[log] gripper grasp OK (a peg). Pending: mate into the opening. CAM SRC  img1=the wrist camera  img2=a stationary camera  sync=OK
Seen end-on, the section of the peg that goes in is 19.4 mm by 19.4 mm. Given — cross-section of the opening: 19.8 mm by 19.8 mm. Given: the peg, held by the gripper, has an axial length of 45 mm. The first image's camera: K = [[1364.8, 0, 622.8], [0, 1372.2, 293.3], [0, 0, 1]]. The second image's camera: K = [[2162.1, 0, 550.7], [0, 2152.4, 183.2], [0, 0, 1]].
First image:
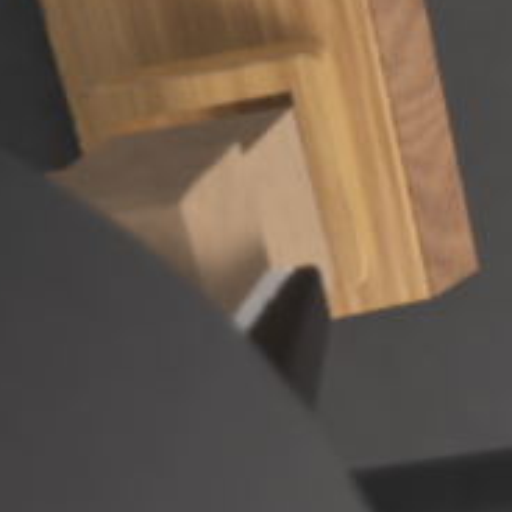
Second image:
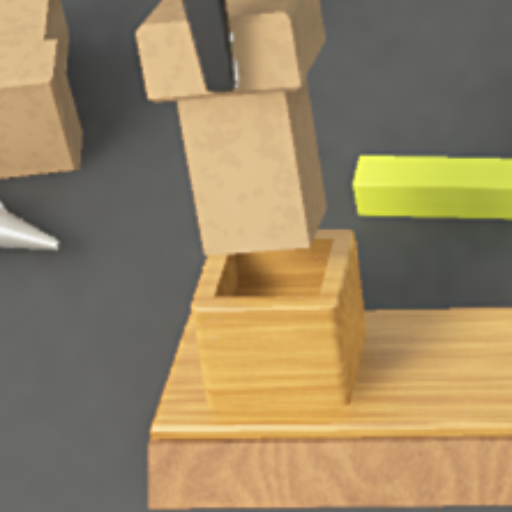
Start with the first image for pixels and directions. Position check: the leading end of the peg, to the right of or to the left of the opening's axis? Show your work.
Tip at (226, 209), opening at (224, 193)
Gap along the axis ≈ 8.9 mm
Pushed straight in, it lands at (235, 193)
Its miss has a component of 11.4 px to the right
Scale that way ≈ 9.11 px/mm
Offset = 11.4 / 9.11 = 1.3 mm
=> right

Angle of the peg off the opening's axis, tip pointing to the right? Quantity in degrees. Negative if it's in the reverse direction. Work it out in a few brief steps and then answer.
Tip at (226, 209)
10 mm back along its center line: (199, 238)
If it were straight, that would be at (214, 229)
The difference has a component of 16.4 px to the left
At about 10.32 px/mm, that's 16.4 / 10.32 = 1.6 mm
Its tail end leans asin(1.6 / 10) = 9° that way, so its tip points to the right
=> 9

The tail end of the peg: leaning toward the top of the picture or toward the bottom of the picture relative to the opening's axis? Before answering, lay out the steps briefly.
Tip at (226, 209)
10 mm back along its center line: (199, 238)
If it were straight, that would be at (214, 229)
The difference has a component of 9.3 px toward the bottom of the picture
At about 9.82 px/mm, that's 9.3 / 9.82 = 0.9 mm
Its tail end leans asin(0.9 / 10) = 5° that way, so its tip points toward the top of the picture
=> down

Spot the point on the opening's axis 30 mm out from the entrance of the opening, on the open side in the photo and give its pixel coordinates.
(185, 256)

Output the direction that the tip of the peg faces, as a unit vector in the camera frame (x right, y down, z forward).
[0.00, -0.36, 0.93]

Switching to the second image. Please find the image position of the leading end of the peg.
(267, 231)

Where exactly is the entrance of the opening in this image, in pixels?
(274, 267)

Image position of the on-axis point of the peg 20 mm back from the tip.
(250, 130)

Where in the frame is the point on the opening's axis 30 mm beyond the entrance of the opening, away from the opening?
(255, 129)

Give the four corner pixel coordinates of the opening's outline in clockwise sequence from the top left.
(232, 240), (334, 238), (319, 296), (213, 297)

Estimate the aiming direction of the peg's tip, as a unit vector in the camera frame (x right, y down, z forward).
[0.11, 0.93, 0.35]

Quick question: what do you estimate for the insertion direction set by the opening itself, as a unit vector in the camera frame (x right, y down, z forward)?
[0.05, 0.86, 0.51]

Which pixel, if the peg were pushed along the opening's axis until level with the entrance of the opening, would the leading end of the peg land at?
(272, 271)
